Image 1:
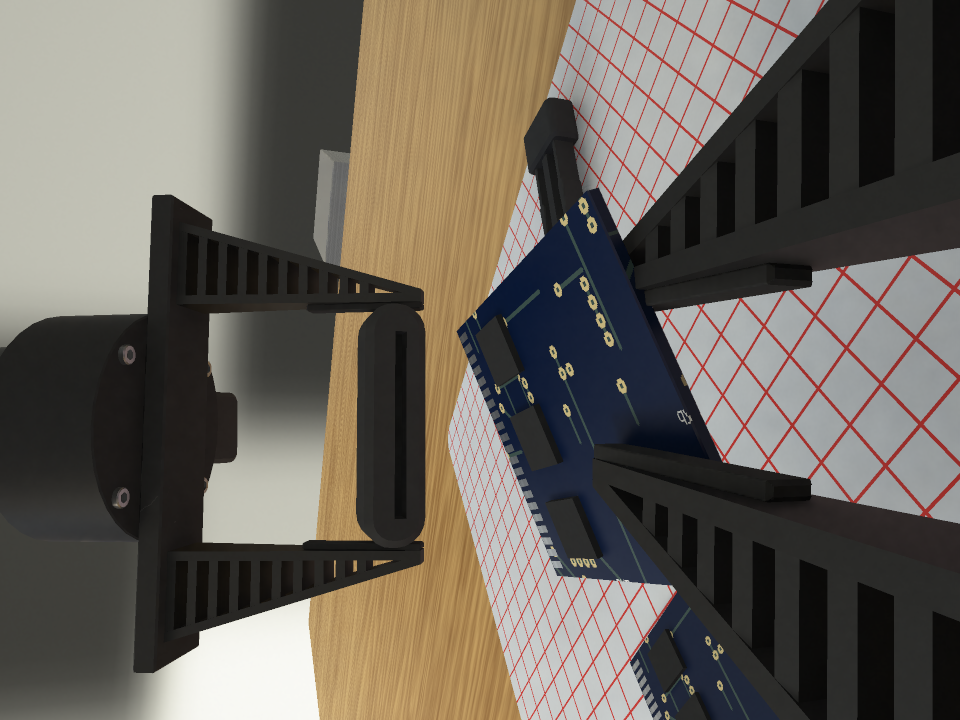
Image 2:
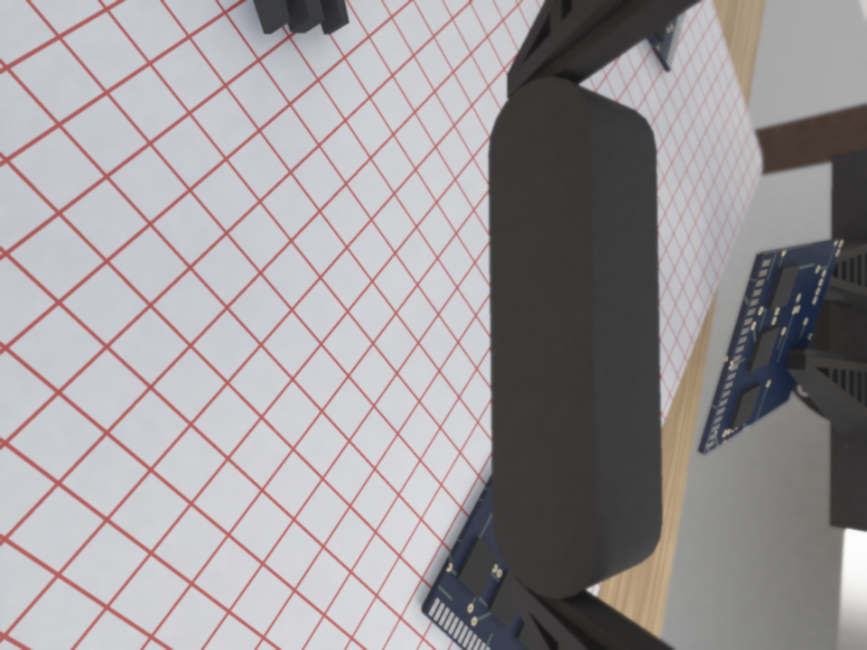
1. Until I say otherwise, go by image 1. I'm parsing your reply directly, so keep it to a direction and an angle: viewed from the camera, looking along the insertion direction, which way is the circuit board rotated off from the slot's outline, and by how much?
counterclockwise 20°

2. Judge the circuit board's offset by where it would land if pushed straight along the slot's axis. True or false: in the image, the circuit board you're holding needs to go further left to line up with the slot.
True

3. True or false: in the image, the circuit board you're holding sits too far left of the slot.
False

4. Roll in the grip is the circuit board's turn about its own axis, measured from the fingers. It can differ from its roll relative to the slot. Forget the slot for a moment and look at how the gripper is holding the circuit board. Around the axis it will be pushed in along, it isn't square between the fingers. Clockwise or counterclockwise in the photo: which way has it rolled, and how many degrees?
counterclockwise, 20 degrees

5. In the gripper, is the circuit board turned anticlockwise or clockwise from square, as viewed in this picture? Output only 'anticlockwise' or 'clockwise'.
anticlockwise

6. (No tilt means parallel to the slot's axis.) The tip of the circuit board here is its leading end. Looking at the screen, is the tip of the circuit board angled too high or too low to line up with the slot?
Too low

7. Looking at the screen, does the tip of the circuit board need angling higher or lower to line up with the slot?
Higher

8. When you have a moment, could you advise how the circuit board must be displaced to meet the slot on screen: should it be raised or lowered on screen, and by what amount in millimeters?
Raised, 5 mm

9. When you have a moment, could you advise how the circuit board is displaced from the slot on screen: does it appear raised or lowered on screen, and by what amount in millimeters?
Lowered, 5 mm

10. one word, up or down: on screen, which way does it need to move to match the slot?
up
